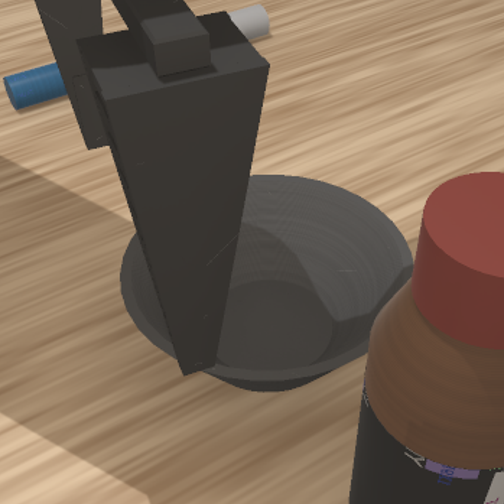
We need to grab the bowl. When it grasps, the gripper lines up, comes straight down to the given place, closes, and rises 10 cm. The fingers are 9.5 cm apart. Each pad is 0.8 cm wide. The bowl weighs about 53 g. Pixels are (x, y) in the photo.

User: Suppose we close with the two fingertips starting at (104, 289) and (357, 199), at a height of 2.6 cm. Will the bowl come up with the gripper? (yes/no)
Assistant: yes
